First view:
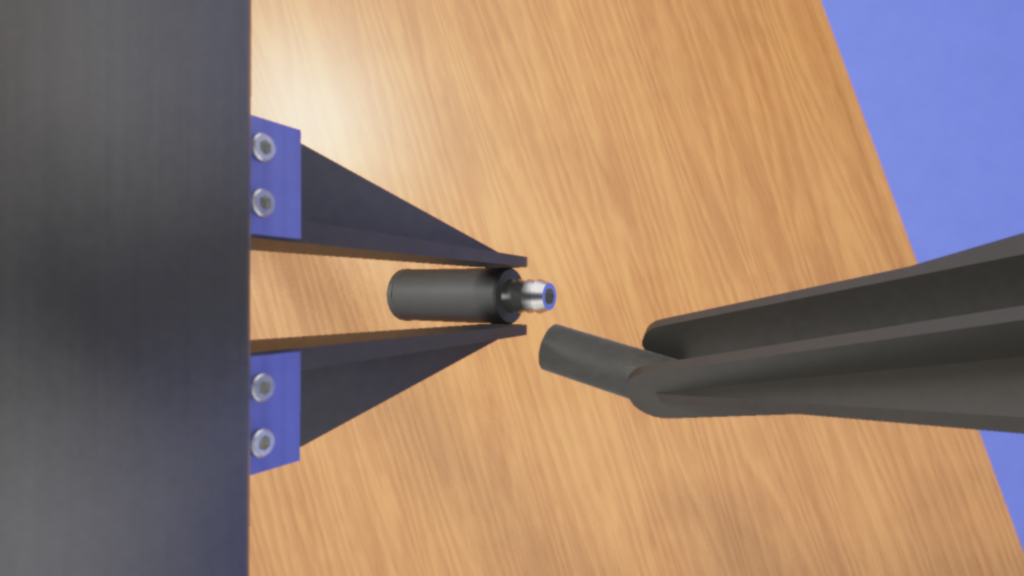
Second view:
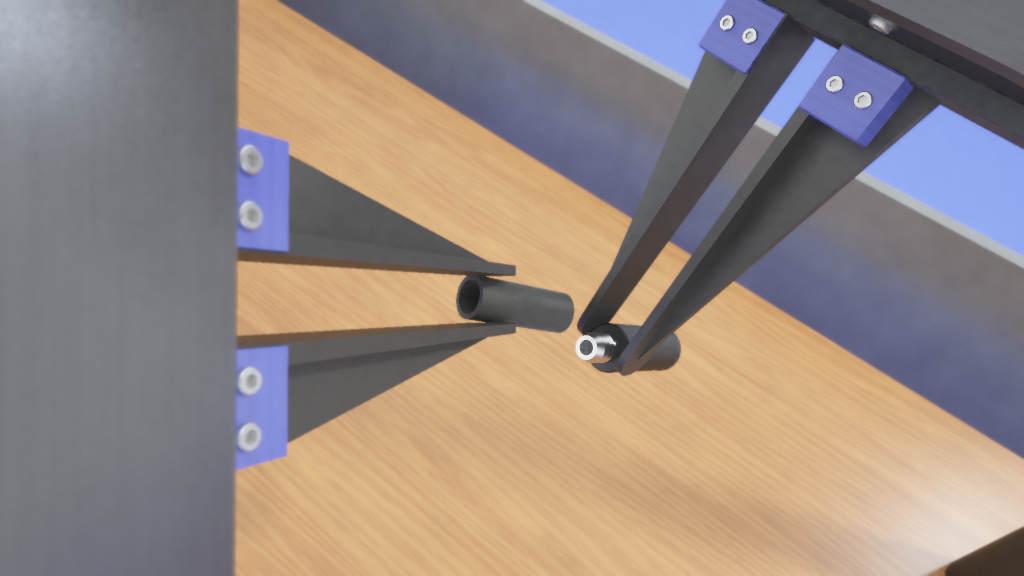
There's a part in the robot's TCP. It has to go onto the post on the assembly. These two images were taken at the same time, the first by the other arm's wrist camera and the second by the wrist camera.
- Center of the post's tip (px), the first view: (549, 296)
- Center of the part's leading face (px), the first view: (549, 346)
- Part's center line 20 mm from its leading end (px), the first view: (616, 367)
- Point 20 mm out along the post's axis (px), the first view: (614, 297)
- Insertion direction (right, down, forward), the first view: [-0.83, -0.01, 0.56]
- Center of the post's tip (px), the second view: (586, 347)
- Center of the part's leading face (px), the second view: (560, 312)
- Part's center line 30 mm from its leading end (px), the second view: (486, 299)
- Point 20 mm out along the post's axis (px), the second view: (551, 347)
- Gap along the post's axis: 1.7 mm
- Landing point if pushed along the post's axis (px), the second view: (563, 313)
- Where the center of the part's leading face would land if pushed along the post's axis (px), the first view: (544, 346)
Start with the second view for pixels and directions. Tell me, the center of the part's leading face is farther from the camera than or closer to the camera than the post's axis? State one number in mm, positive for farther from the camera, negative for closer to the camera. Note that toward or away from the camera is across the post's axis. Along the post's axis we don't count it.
+9.2
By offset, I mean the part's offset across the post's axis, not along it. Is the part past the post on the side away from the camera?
Yes
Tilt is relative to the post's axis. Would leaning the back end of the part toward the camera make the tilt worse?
No
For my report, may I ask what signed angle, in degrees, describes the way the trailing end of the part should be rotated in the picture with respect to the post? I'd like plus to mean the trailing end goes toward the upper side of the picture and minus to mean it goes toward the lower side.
-4°
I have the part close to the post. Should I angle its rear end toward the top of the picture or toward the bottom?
Bottom
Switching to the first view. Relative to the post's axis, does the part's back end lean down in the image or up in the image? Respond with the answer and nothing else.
Down
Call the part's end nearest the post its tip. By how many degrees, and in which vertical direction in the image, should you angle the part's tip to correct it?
13° down
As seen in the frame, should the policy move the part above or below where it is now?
Above
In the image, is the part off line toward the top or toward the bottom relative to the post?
Toward the bottom
